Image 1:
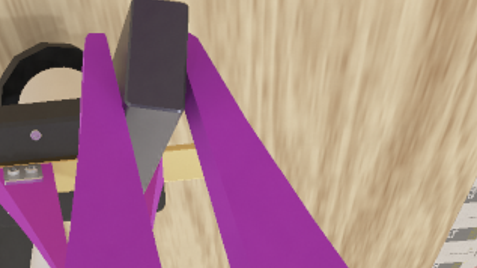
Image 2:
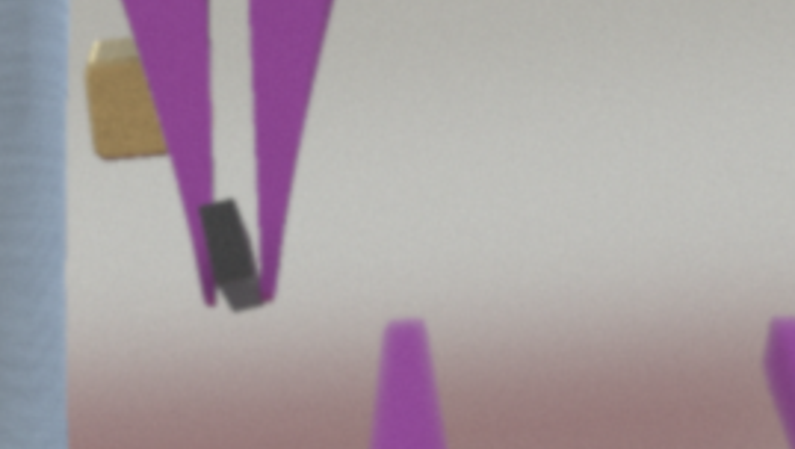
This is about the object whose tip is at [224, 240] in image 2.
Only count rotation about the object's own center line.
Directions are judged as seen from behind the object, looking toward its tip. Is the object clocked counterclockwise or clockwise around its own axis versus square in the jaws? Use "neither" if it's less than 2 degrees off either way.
clockwise
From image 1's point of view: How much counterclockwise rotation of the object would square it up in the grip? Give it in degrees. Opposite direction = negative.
9
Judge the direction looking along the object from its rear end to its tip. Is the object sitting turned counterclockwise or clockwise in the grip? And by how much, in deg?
clockwise, 9 degrees
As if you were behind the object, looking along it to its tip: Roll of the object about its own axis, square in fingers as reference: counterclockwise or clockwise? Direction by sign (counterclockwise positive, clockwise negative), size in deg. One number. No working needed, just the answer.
-9
